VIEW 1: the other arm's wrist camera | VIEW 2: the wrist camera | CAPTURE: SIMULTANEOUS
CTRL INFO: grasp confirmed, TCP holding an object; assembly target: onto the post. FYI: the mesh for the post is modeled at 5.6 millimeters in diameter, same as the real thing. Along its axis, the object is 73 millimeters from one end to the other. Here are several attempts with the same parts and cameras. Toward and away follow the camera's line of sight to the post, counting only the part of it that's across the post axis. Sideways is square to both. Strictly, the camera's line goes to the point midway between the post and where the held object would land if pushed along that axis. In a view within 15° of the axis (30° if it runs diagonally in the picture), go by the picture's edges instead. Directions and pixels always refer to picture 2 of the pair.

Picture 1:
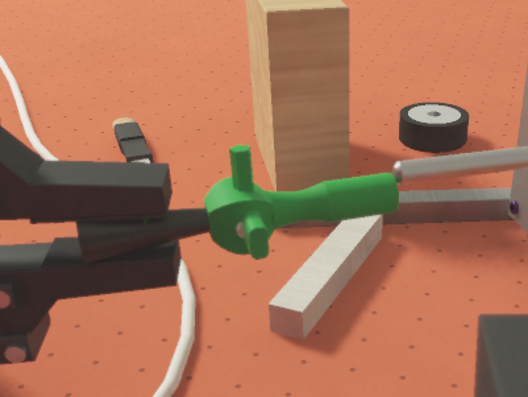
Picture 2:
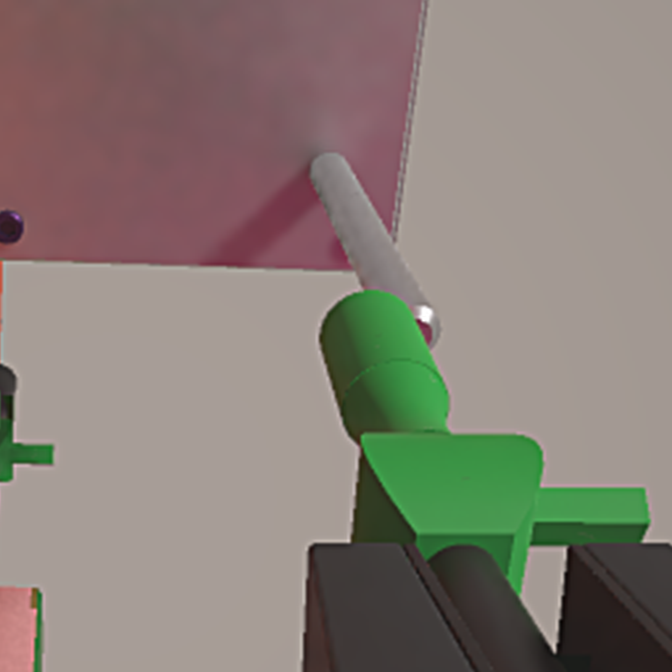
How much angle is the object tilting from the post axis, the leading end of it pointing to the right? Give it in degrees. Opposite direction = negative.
1
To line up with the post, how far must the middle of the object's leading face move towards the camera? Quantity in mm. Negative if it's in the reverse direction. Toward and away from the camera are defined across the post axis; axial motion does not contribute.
-2.7
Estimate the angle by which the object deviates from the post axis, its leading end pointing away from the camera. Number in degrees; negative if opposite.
-2
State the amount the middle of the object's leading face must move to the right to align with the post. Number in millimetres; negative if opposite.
4.3
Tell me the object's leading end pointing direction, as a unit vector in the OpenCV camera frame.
[0.01, -0.50, 0.87]

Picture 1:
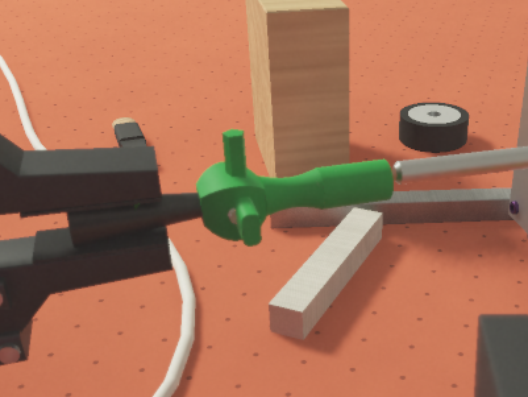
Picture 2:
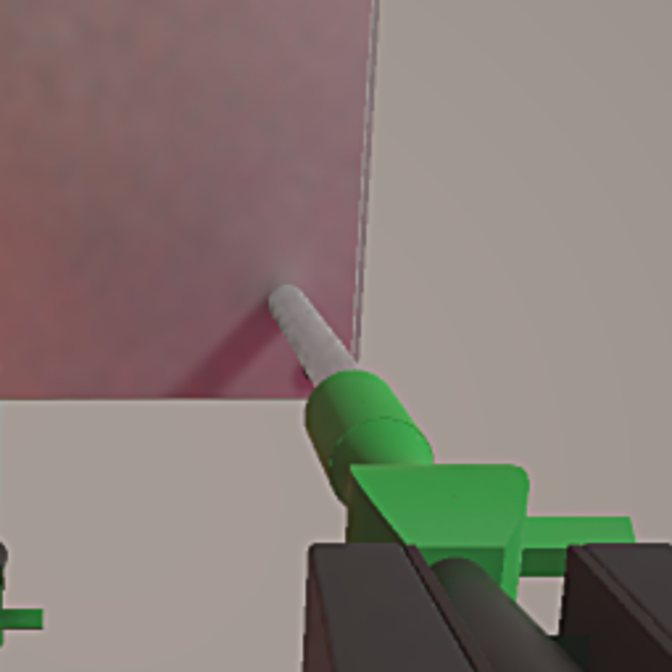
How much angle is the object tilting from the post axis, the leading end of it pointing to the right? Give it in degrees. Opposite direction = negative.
0
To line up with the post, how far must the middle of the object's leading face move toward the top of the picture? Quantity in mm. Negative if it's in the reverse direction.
-0.4
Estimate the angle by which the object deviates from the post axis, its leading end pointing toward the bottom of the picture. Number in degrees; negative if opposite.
-2
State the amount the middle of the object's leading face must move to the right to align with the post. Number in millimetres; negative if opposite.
1.6
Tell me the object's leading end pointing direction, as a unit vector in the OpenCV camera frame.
[0.00, -0.35, 0.94]
